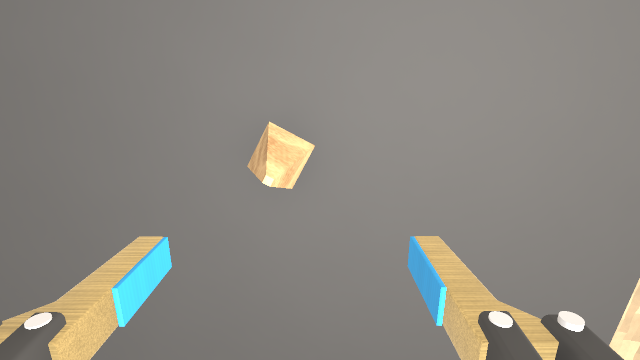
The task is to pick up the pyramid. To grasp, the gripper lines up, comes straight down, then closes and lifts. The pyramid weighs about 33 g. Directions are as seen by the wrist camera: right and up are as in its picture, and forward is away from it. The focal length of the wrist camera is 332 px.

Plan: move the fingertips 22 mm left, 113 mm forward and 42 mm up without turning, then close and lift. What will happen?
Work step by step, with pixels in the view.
Open fingertips: (212, 155) and (334, 155)
Their height above the table: 55 mm
Way in: clear.
The fingers overlap it by 13 mm from their tips.
They meet a corner or a slope.
That's too steep for friction to hold.
Answer: It slips out as the fingers close.

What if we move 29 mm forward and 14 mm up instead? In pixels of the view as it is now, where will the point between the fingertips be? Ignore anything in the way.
(295, 206)

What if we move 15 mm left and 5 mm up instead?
(247, 236)

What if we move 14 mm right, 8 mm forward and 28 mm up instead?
(327, 172)

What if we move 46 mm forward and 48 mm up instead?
(298, 133)

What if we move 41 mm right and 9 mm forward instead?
(399, 246)

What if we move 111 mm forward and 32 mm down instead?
(304, 263)

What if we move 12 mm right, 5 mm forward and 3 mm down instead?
(322, 256)

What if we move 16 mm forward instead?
(293, 243)
